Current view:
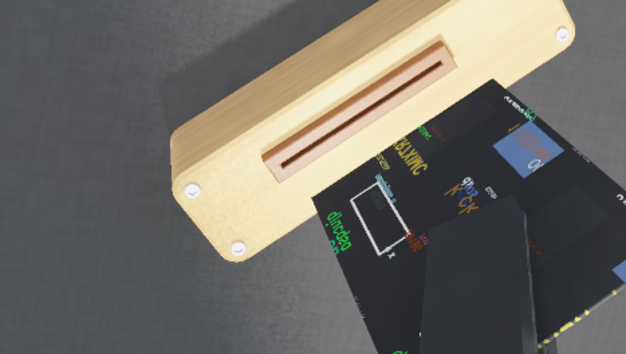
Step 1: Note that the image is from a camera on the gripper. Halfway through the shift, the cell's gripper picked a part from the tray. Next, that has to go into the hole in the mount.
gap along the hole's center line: 36.5 mm
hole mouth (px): [362, 113]
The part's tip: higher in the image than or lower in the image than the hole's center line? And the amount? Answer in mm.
higher, 5.4 mm
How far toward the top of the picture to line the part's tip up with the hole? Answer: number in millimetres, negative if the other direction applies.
-5.4
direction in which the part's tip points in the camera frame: [-0.35, -0.32, 0.88]
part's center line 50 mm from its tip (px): [474, 232]
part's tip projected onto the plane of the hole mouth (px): [371, 94]
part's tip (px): [403, 137]
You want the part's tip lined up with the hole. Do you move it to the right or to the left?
left
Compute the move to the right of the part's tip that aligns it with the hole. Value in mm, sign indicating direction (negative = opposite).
-2.7
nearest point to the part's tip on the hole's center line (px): [393, 159]
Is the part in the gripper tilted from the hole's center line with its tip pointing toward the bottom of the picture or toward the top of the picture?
up
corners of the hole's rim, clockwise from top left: [283, 162], [438, 62], [440, 66], [285, 166]
